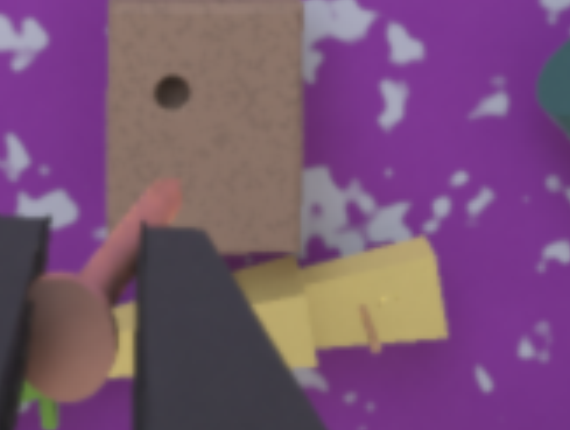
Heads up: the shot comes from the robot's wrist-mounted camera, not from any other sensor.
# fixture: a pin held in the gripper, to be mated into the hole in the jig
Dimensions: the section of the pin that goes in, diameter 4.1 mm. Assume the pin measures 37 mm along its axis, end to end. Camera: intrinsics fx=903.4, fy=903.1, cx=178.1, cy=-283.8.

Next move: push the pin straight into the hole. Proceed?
Not yet. Swing the pin's tail end 16 deg right and 9 deg away from the camera, pivoting on its leading end. Then slide it straight in.

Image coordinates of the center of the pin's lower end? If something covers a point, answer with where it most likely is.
(177, 180)

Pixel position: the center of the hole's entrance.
(172, 93)

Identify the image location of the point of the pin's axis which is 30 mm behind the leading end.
(91, 297)

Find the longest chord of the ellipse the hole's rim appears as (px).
36 px

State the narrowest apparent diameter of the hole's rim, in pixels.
35 px

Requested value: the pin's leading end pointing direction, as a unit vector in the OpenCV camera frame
[0.25, 0.15, 0.96]

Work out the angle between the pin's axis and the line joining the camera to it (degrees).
23 deg

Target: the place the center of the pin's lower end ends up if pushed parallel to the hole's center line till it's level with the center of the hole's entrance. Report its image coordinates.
(173, 94)
